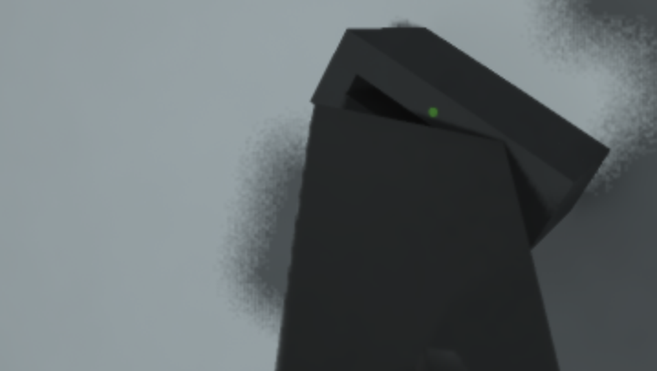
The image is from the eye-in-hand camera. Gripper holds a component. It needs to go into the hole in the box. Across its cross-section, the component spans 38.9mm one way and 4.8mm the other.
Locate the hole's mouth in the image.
[421, 133]
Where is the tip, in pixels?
[407, 132]
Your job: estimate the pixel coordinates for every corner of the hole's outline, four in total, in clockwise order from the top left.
[356, 73], [503, 175], [490, 195], [346, 93]
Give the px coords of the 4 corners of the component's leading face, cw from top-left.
[314, 102], [503, 141], [496, 160], [310, 123]
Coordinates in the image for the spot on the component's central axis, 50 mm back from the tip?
[417, 304]
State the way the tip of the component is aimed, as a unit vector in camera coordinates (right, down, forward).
[-0.05, -0.50, 0.86]
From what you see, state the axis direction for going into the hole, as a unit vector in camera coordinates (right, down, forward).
[0.40, -0.12, 0.91]
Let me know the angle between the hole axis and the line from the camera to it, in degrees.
25 deg
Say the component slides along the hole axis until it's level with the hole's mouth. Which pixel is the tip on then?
[428, 125]
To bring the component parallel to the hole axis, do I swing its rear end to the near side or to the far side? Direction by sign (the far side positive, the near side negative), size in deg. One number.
17
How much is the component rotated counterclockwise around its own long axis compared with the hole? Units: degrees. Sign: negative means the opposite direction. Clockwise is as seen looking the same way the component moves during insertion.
12
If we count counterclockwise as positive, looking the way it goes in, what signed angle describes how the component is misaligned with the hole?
12°
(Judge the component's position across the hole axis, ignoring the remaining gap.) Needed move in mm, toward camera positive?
-2 mm
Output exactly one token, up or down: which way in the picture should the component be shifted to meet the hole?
down
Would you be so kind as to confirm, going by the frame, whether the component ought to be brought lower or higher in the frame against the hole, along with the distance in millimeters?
Lower, 1 mm
